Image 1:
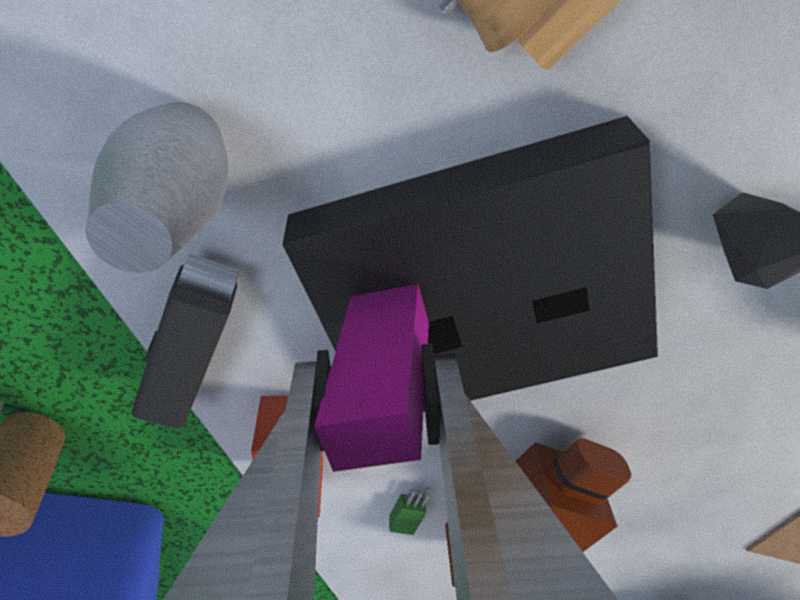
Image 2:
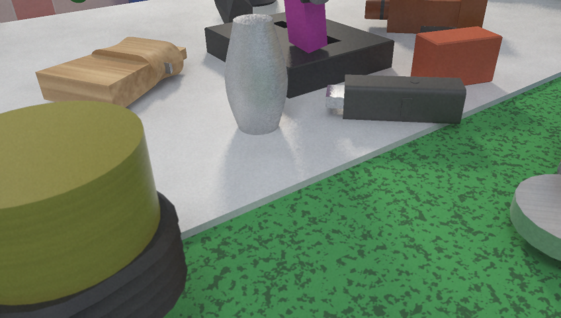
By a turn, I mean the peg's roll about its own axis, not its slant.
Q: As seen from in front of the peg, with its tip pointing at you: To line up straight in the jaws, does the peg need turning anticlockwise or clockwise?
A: Anticlockwise
